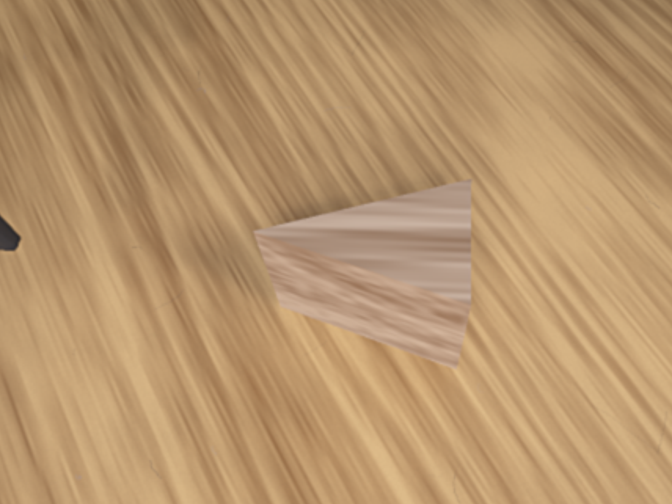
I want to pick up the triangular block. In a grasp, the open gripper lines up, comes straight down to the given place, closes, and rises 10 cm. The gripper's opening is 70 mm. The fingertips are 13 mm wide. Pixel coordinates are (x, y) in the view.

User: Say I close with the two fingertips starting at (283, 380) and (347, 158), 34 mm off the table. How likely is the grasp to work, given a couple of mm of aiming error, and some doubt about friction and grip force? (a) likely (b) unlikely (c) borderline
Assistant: a
